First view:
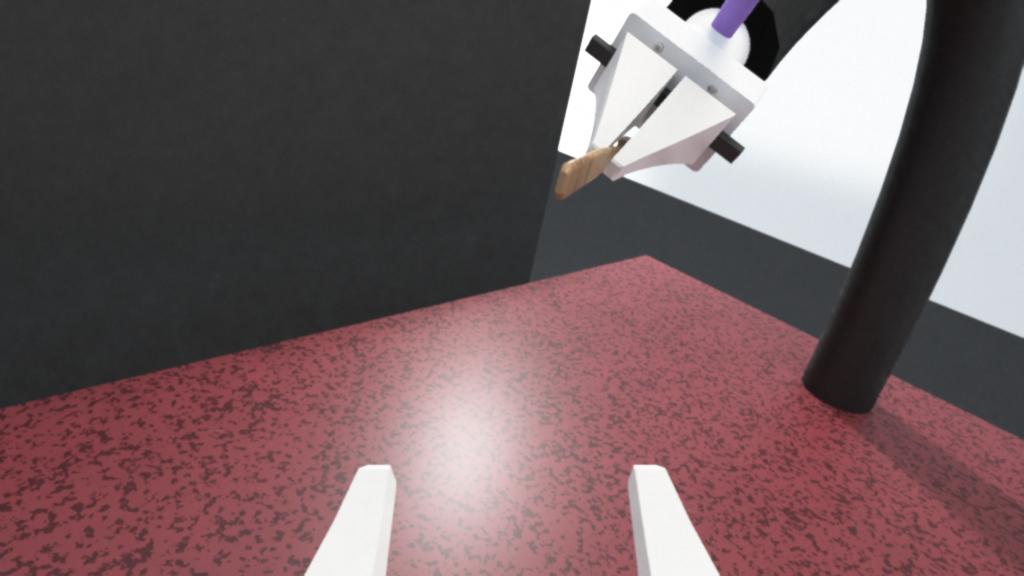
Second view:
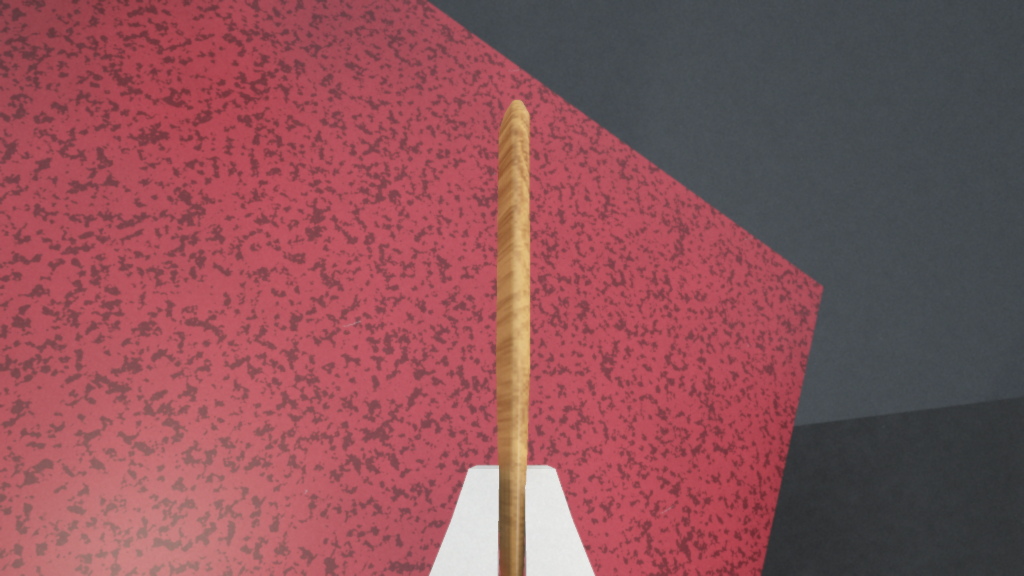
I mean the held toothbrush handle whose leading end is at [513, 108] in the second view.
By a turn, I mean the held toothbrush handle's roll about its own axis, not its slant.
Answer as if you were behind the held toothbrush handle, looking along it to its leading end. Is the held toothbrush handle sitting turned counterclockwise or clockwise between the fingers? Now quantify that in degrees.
19.8° clockwise
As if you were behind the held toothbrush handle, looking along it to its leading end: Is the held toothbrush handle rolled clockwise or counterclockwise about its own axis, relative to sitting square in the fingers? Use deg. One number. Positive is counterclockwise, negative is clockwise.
-19.8
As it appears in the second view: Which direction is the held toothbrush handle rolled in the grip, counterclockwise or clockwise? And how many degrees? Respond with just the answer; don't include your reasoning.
19.8° clockwise
